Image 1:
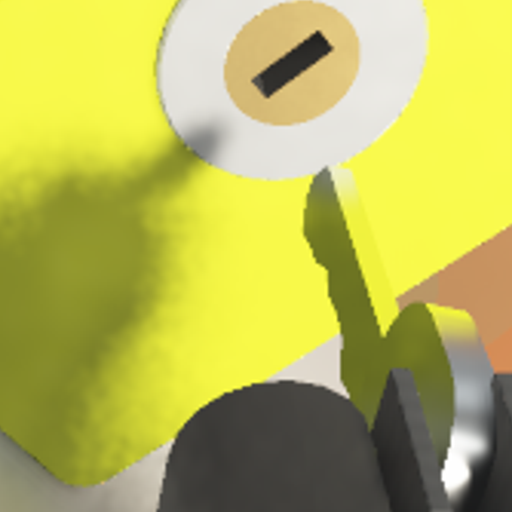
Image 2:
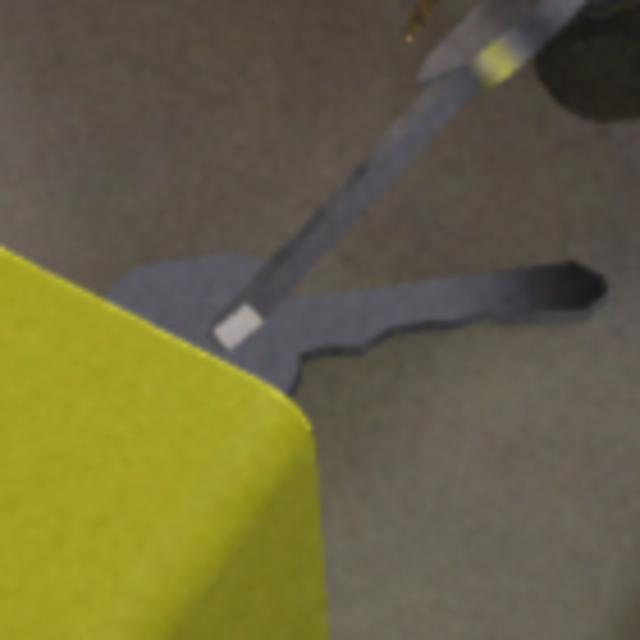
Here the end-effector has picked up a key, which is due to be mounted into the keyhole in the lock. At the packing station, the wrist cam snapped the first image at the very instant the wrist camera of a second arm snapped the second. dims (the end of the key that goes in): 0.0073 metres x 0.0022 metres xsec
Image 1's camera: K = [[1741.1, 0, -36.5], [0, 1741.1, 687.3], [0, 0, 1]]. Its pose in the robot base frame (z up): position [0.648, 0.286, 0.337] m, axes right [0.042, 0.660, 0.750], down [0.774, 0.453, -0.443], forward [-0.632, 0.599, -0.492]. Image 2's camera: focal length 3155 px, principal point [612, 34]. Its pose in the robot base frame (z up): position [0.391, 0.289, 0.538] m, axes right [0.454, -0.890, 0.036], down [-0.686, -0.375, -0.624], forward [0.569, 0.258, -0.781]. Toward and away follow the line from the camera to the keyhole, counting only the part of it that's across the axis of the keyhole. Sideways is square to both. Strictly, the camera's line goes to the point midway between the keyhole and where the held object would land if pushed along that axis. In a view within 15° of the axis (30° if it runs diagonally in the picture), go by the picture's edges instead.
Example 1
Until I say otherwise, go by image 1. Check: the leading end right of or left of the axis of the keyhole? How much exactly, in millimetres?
0.4 mm left
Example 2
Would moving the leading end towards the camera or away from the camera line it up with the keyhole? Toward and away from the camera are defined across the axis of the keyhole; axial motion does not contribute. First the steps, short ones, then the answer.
Image 1: leading end at [320, 189], keyhole at [292, 64]
Image 2: leading end at [216, 341], keyhole at [99, 507]
Let g be the gap along the axis, d the offset away from image 1's camera, and s the offset to the right in image 1
s ≈ -0.4 mm
In image 1 it looks 11.1 mm out along the axis: 0.52 g + 0.85 d = 11.1
In image 2 it looks 17.5 mm out along the axis: 0.93 g - 0.25 d + 0.27 s = 17.5
Solving: g = 19.3 mm, d = 1.3 mm
So: Towards
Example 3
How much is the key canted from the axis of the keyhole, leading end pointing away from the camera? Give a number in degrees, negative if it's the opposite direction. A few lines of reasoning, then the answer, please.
If it were straight, the key would be seen about 35° from end-on
It's seen about 28° from end-on
Its tail end leans 35 - 28 = 7° towards the camera, so its leading end points away from the camera
So: 7
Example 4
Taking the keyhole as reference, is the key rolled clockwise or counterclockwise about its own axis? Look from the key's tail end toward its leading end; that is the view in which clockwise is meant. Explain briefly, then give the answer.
Across its leading end, its midline runs from [309, 186] to [331, 191]
Matched to the keyhole, that would run from [313, 181] to [327, 197]
So it's rolled about 36° counterclockwise
So: Counterclockwise
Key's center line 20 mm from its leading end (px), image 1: [354, 299]
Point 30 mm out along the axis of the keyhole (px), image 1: [341, 246]
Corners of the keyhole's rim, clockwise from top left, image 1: [250, 79], [318, 29], [334, 49], [266, 99]
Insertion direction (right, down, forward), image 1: [-0.02, -0.76, 0.65]
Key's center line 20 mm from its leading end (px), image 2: [359, 187]
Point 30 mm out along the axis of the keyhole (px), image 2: [292, 254]
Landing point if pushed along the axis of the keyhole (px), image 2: [90, 507]
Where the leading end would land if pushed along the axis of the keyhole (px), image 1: [290, 77]
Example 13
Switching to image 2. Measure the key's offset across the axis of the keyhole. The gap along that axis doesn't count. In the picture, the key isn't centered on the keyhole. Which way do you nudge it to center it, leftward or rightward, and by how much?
Rightward, 0.7 mm
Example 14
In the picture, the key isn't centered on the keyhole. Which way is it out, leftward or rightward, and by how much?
Leftward, 0.7 mm
